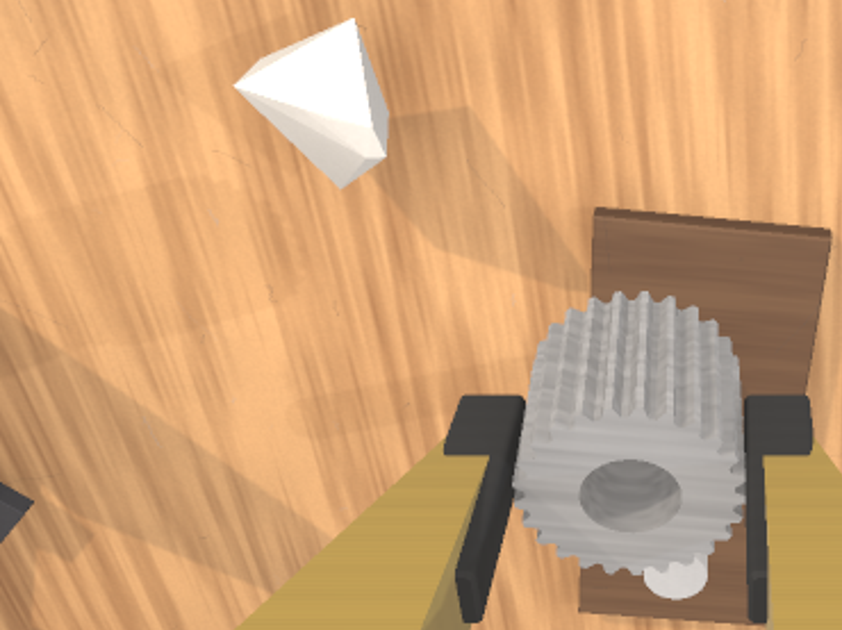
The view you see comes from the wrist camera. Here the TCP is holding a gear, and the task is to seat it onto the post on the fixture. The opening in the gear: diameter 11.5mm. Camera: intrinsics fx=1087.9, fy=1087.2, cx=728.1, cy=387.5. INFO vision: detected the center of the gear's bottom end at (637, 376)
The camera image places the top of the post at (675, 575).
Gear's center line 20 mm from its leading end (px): (631, 486)
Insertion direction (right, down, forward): [0.00, -0.55, 0.83]
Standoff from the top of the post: 0.3 cm
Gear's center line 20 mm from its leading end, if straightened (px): (624, 473)
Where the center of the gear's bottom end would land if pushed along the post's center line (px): (638, 364)
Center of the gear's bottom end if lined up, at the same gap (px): (674, 589)

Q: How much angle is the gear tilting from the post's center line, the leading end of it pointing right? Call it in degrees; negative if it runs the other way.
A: -2

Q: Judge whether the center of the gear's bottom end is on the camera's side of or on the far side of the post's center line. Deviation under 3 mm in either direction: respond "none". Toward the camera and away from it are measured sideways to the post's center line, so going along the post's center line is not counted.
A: Camera's side

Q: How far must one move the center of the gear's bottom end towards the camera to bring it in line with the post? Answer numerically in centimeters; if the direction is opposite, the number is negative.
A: -3.6

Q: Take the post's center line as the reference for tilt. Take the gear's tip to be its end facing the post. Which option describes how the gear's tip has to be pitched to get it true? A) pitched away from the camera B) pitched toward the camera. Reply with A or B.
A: A

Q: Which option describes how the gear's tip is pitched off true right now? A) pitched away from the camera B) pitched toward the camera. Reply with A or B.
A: B
